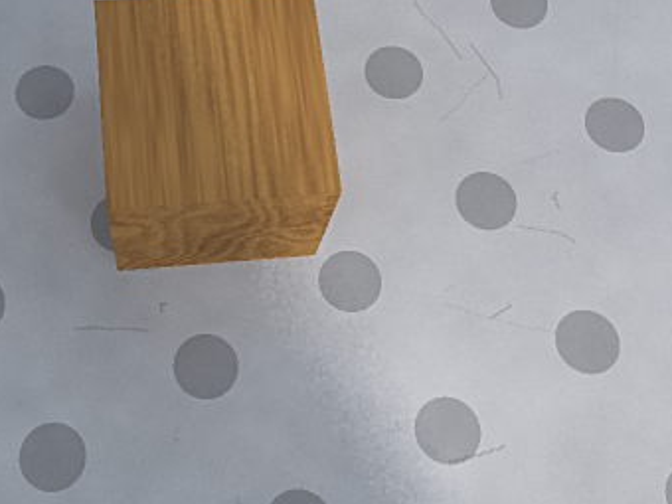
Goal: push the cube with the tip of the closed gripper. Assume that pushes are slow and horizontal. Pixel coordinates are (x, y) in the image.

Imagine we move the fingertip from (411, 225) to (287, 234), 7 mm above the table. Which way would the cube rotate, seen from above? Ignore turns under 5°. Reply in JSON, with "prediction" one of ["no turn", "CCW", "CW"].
{"prediction": "CW"}
